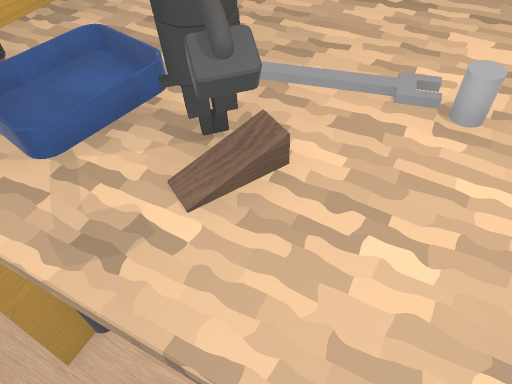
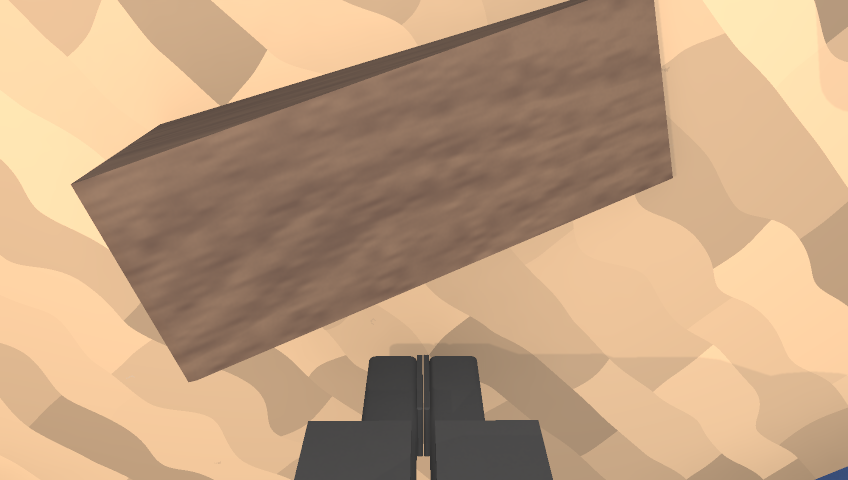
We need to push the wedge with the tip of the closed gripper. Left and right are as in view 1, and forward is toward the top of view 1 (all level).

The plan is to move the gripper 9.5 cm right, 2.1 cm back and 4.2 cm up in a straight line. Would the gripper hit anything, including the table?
Yes.
